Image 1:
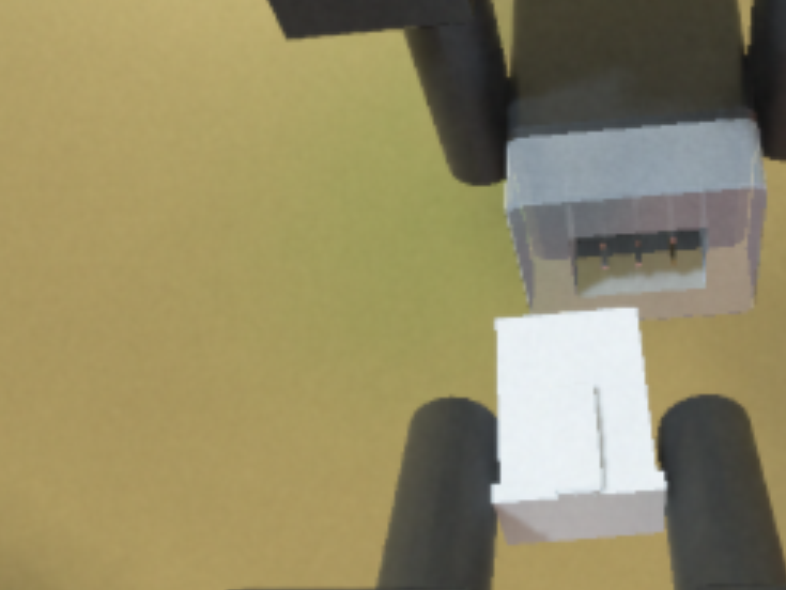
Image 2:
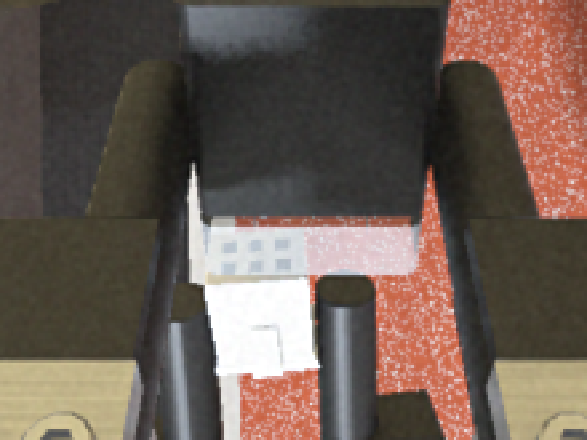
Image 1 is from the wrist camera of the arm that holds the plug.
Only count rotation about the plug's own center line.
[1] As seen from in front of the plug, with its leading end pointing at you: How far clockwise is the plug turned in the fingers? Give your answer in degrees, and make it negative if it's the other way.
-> 3
